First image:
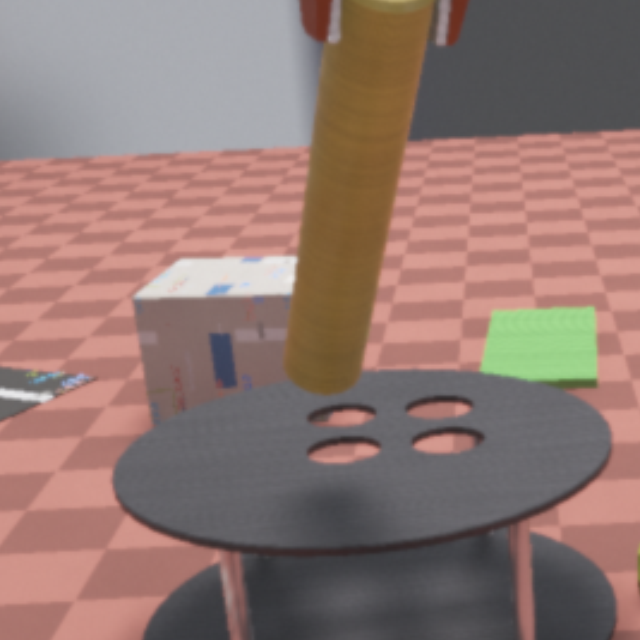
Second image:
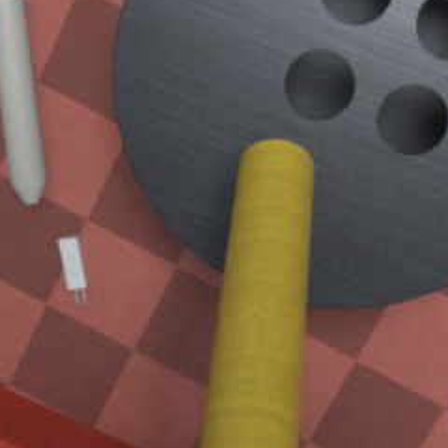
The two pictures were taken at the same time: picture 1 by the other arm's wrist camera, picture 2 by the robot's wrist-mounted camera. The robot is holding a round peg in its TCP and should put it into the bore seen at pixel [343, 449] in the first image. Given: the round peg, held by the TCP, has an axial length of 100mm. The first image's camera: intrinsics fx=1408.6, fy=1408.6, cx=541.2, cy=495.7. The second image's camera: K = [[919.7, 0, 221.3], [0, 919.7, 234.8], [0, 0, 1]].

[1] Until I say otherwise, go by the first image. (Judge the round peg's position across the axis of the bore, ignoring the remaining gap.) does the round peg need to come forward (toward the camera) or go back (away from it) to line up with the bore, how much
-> back, 19 mm
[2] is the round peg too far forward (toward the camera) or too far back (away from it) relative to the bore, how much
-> too far forward, 19 mm
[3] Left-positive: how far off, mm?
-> 3 mm
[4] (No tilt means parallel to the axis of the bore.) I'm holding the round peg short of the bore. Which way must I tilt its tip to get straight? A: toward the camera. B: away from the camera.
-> A
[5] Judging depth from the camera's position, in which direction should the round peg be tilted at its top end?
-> Away from the camera's position
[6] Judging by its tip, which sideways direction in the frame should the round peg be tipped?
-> Right
